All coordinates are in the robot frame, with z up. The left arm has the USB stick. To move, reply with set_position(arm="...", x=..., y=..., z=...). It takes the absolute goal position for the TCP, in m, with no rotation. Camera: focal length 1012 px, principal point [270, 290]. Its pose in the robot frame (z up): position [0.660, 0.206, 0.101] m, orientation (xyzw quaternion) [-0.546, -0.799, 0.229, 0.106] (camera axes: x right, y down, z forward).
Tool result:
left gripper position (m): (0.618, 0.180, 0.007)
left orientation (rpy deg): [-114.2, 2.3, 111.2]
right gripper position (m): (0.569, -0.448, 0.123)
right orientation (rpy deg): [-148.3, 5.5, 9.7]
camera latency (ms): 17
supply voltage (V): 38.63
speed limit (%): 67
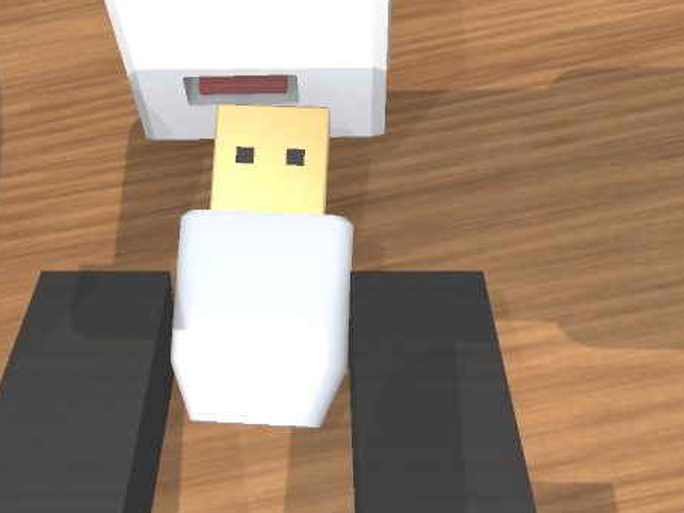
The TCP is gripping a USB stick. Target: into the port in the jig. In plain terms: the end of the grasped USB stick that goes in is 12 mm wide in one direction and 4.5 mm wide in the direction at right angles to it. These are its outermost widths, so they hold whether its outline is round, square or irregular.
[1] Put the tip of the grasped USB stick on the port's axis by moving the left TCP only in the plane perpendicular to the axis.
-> set_position(arm="left", x=0.619, y=0.177, z=0.008)
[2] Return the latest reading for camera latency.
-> 17 ms
